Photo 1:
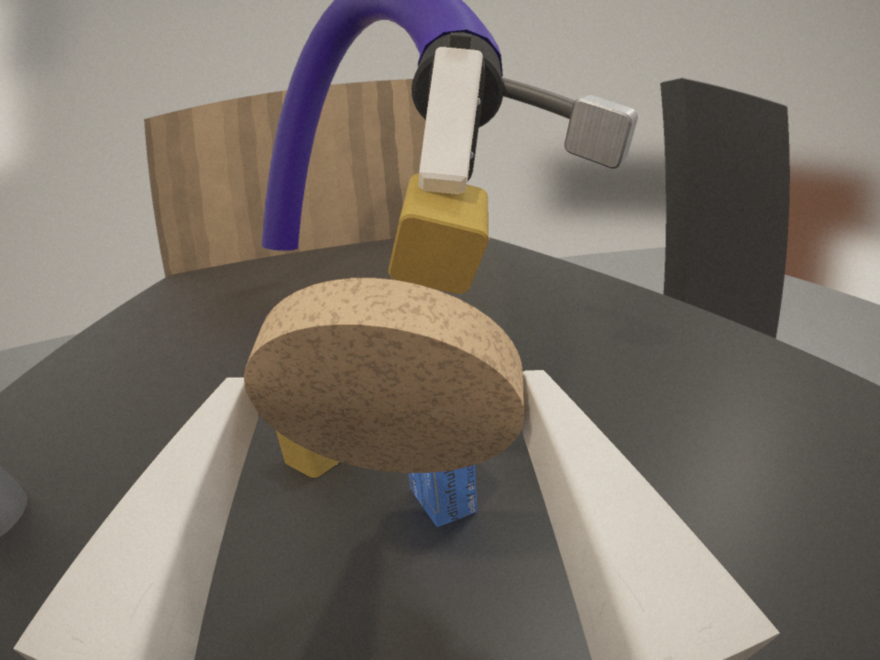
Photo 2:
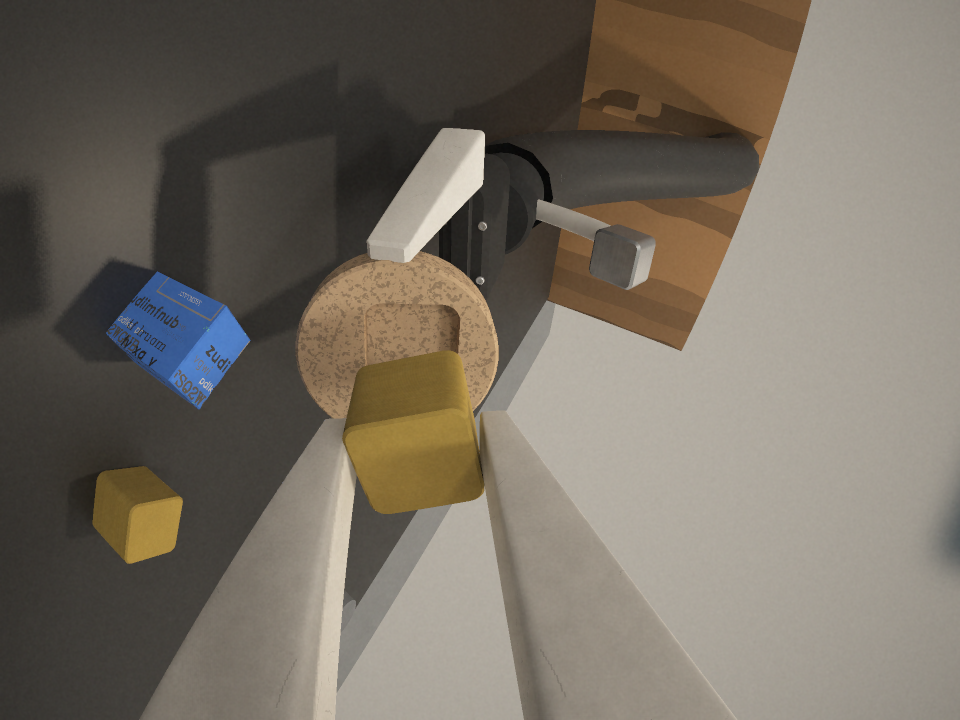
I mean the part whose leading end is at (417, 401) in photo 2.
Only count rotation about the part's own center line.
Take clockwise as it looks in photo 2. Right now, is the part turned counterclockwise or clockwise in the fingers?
counterclockwise
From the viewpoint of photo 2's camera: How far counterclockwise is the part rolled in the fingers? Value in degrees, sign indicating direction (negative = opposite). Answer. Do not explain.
10
